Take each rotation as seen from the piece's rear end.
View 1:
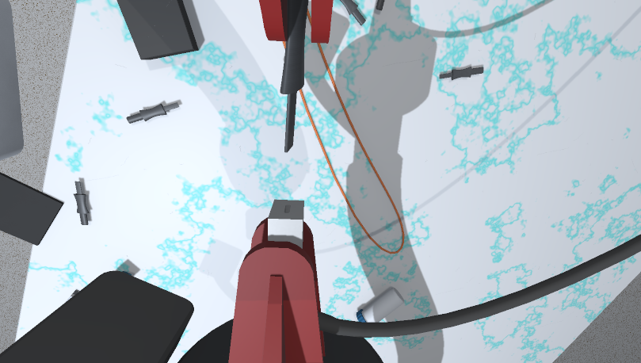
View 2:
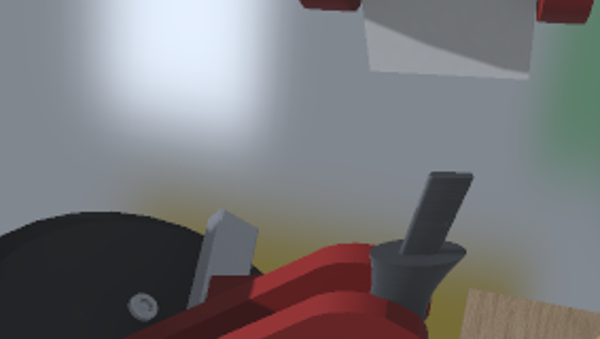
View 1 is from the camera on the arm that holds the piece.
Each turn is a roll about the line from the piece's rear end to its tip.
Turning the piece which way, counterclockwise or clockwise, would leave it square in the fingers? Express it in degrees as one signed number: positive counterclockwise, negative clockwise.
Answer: 15
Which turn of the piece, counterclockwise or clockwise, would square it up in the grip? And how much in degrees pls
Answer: 15° counterclockwise
